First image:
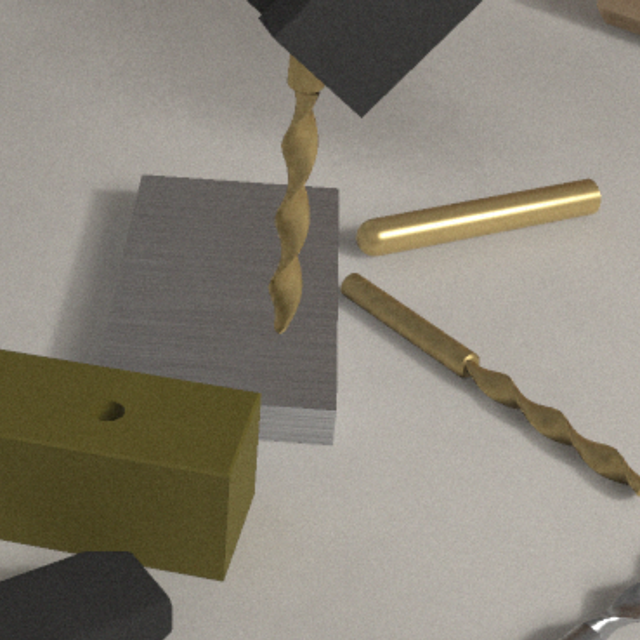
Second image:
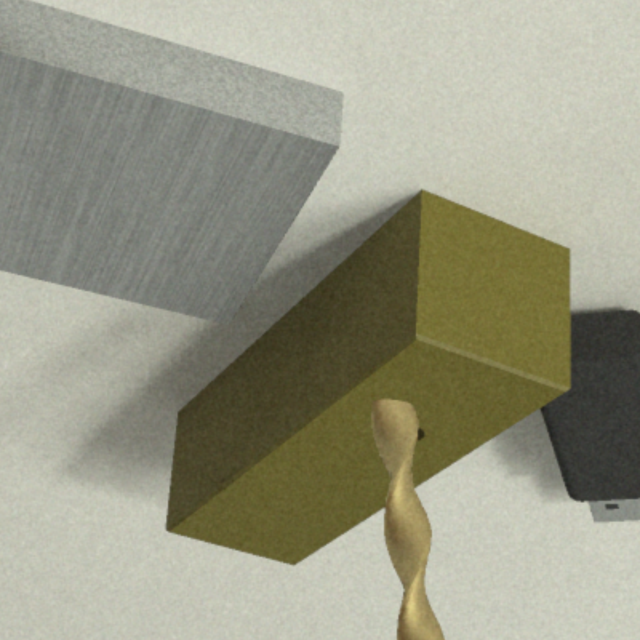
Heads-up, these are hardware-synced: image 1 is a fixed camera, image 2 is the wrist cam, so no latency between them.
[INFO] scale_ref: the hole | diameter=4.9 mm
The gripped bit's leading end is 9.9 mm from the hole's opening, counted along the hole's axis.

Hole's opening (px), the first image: x=107, y=410
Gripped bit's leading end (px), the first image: x=281, y=322
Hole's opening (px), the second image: x=404, y=433
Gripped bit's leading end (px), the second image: x=392, y=404
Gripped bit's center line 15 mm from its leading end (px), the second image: x=409, y=541
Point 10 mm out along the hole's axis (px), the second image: x=400, y=510
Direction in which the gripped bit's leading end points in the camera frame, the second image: [-0.10, -0.93, 0.36]
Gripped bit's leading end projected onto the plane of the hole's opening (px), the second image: x=396, y=320
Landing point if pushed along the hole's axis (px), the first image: x=277, y=380
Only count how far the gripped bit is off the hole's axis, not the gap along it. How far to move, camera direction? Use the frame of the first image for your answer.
9.2 mm toward the camera.
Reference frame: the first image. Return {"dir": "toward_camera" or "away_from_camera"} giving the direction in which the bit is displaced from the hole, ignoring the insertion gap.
{"dir": "away_from_camera"}
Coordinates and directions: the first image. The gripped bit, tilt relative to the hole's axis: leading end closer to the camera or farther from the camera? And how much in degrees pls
9 degrees farther
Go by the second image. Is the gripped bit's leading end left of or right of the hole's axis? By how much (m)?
0.0014 m left
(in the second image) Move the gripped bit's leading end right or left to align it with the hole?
Right
